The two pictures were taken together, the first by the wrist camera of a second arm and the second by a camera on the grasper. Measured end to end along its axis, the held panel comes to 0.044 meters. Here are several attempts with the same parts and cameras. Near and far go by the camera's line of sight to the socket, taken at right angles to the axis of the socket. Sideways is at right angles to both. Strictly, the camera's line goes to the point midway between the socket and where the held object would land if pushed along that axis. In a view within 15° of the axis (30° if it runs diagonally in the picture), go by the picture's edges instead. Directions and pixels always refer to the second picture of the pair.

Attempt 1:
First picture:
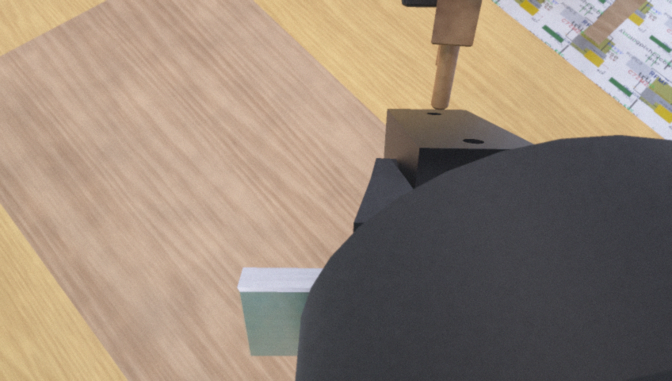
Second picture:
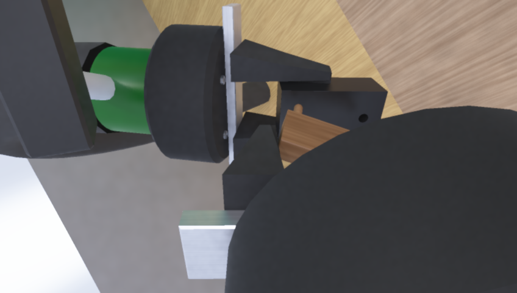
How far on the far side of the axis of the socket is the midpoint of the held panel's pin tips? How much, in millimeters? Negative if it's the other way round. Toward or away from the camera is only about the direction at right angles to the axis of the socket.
-3.8

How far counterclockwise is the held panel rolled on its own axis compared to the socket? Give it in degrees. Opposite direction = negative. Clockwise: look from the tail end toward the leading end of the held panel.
-15

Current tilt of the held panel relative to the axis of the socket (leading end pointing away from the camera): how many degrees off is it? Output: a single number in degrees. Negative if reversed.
7

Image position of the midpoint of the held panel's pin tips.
(335,120)

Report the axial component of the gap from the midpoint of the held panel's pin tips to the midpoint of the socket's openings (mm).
12.1 mm

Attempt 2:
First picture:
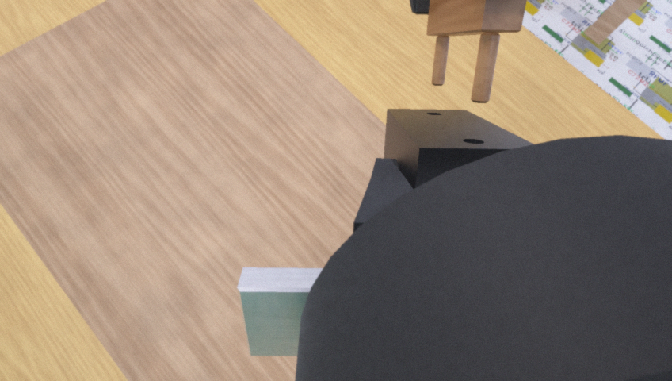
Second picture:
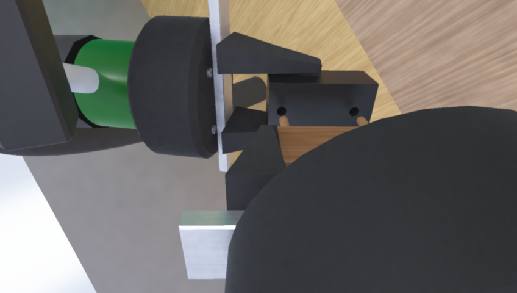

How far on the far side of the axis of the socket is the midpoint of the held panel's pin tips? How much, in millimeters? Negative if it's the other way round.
0.0

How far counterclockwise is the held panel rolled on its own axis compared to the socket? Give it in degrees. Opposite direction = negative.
0

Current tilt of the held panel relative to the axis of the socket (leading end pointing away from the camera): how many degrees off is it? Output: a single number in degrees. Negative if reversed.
0

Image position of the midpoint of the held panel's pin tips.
(321,119)

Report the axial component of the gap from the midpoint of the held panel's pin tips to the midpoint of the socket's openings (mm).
9.8 mm

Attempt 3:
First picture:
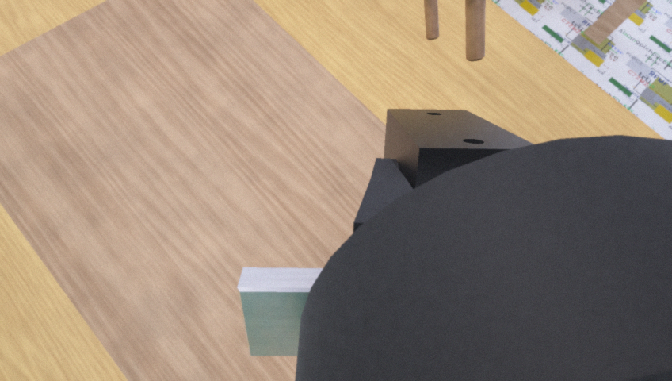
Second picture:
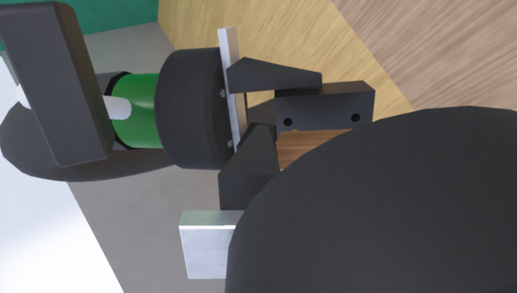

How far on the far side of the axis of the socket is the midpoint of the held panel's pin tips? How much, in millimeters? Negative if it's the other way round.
-1.0

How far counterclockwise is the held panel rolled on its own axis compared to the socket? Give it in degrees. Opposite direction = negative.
1

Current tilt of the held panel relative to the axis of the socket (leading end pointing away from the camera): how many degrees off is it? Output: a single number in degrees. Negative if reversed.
14

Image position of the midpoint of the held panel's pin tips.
(333,131)

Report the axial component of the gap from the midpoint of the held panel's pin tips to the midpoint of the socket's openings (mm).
22.1 mm

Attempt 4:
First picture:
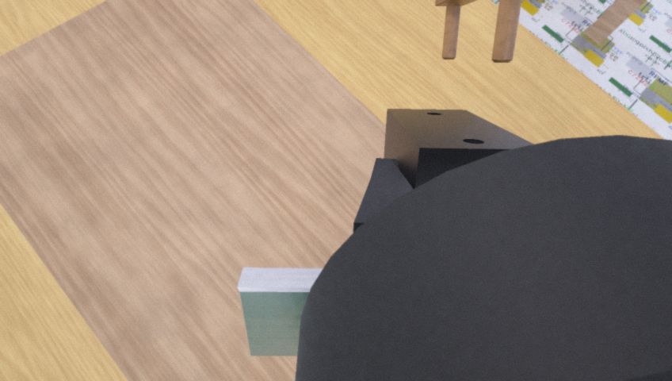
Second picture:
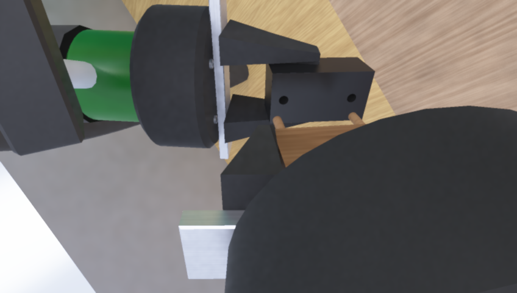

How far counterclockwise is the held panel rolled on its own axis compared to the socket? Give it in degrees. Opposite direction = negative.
0

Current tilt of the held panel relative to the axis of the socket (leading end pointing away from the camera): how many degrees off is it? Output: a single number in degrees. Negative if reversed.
0

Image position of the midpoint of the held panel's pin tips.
(315,117)

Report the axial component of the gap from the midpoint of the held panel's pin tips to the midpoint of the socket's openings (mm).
19.0 mm
